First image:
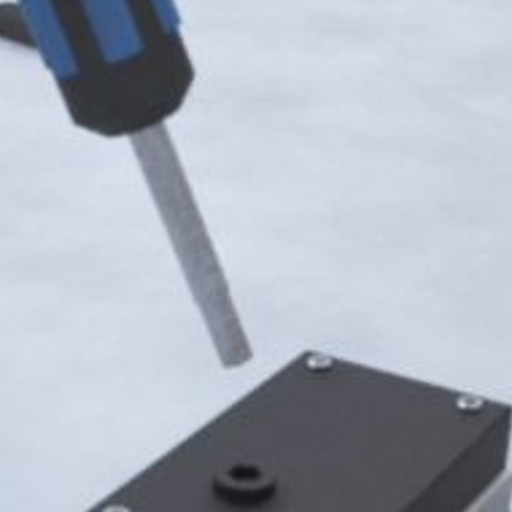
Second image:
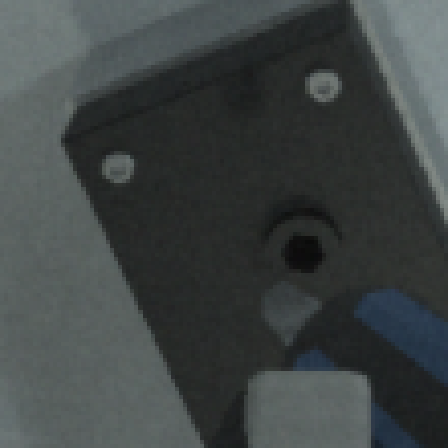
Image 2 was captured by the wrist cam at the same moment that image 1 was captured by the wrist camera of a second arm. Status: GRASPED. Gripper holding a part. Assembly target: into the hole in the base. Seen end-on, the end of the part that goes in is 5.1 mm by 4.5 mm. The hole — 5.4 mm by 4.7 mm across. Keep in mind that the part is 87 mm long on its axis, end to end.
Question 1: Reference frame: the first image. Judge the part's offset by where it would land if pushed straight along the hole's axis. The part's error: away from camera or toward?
Toward the camera.
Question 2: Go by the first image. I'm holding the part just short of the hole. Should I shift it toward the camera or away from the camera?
I should shift it away from the camera.
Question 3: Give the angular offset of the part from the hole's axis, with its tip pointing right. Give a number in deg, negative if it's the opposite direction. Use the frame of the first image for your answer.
23
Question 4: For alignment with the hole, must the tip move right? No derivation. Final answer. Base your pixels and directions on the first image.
Yes
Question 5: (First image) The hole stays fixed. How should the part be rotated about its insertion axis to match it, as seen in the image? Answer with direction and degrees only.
counterclockwise 23 degrees
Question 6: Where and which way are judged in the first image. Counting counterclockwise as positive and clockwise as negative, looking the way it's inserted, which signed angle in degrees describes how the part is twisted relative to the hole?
-23°
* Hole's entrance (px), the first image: [245, 473]
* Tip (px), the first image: [237, 360]
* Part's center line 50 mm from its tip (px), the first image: [100, 13]
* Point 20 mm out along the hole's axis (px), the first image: [251, 346]
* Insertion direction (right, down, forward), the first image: [-0.04, 0.88, 0.47]
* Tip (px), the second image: [282, 305]
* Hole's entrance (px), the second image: [303, 253]
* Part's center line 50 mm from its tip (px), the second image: [413, 423]
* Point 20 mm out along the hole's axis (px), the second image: [295, 339]
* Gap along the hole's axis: 19.3 mm
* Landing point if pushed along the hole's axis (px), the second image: [290, 225]
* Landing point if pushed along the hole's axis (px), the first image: [231, 484]
